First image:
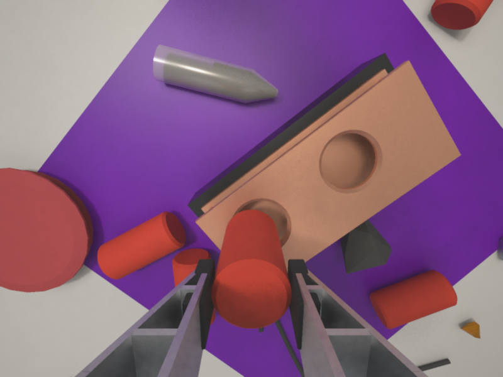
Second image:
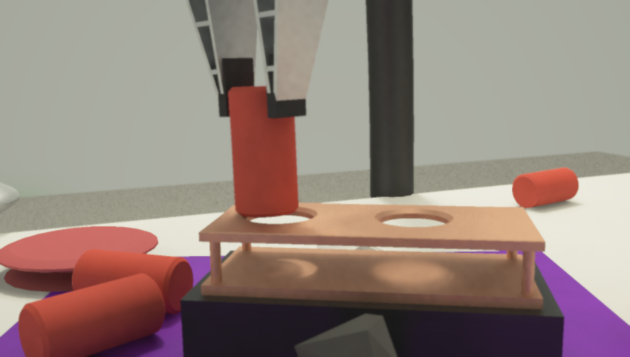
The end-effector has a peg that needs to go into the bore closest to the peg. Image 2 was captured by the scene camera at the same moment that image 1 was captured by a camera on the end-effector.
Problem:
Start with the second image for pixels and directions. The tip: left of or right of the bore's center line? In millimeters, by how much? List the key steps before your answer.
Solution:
Tip at (267, 212), bore at (279, 214)
Gap along the axis ≈ 0.7 mm
Pushed straight in, it lands at (267, 213)
Its miss has a component of 12.5 px left
Scale that way ≈ 2.07 px/mm
Offset = 12.5 / 2.07 = 6.0 mm
Answer: left, 6.0 mm
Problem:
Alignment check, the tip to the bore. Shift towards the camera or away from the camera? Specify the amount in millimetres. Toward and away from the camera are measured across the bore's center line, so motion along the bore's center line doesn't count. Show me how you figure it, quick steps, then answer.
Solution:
The second image: tip at (267, 212), bore at (279, 214)
The first image: tip at (251, 232), bore at (261, 227)
Let g be the gap along the axis, d the offset away from the second image's camera, and s the offset to the right in the second image
s ≈ -6.1 mm
In the second image it looks 1.2 mm out along the axis: 0.97 g + 0.23 d = 1.2
In the first image it looks 2.1 mm out along the axis: 0.39 g - 0.7 d - 0.59 s = 2.1
Solving: g = 0.6 mm, d = 2.5 mm
Answer: towards, 2.5 mm
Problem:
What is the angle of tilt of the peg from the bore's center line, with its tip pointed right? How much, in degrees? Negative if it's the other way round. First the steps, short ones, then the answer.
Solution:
Tip at (267, 212)
50 mm back along its center line: (262, 108)
If it were straight, that would be at (264, 109)
The difference has a component of 2.3 px left
At about 2.11 px/mm, that's 2.3 / 2.11 = 1.1 mm
Its back end leans asin(1.1 / 50) = 1° that way, so its tip points right
Answer: 1
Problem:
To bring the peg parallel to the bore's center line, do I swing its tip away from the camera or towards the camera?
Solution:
away
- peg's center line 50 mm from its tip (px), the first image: (251, 281)
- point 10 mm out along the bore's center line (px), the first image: (262, 234)
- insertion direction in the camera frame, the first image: [-0.04, -0.25, 0.97]
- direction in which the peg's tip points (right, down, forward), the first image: [0.00, -0.24, 0.97]
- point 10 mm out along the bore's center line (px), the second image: (279, 194)
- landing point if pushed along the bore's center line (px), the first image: (251, 232)
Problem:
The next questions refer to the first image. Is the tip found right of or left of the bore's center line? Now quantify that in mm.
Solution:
left, 6.2 mm
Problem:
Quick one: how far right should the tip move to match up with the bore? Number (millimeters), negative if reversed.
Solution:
6.2
